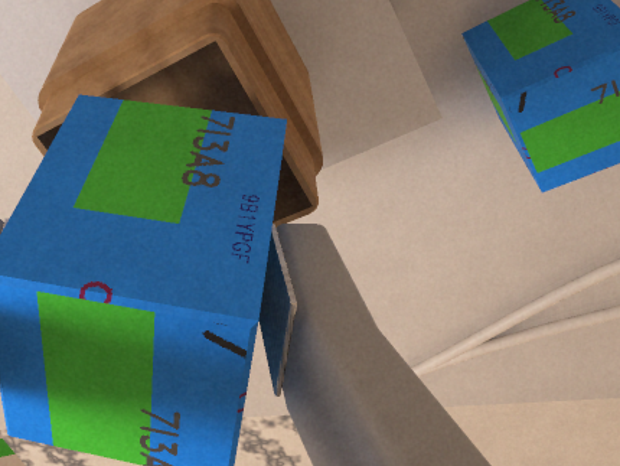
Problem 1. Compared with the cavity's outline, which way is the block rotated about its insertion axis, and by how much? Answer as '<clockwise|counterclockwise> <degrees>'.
clockwise 33
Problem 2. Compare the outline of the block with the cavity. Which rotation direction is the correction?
Counterclockwise
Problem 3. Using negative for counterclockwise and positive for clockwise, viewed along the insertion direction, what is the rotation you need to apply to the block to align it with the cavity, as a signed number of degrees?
-33°
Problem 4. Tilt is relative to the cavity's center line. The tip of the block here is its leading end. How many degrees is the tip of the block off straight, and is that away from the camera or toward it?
4°, toward the camera
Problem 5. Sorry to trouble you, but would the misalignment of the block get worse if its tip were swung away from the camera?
No
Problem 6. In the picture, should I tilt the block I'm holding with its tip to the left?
Yes
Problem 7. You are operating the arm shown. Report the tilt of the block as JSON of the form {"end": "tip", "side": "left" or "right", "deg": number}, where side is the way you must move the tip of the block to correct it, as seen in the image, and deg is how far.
{"end": "tip", "side": "left", "deg": 6}
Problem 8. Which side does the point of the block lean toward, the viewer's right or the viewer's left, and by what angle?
The viewer's right, 6°
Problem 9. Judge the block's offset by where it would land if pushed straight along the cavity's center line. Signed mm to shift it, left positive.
1 mm
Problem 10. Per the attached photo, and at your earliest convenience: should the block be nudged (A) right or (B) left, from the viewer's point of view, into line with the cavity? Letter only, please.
B
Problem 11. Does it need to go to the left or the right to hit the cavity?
left
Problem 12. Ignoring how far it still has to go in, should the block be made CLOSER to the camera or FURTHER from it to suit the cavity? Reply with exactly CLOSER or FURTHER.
CLOSER
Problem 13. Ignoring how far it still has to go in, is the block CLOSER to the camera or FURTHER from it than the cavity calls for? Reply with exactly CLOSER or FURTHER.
FURTHER
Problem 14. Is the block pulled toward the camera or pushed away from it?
pushed
